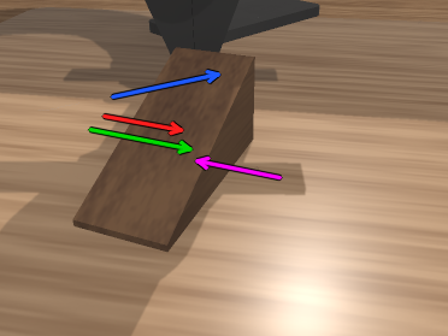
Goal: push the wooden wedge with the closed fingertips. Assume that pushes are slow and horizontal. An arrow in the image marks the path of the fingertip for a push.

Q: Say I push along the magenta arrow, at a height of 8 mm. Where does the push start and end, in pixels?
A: From [279, 177] to [197, 161]

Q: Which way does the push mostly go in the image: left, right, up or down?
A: left

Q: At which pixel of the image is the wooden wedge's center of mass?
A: [187, 134]

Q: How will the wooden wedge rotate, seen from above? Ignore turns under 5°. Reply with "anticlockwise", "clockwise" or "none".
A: clockwise
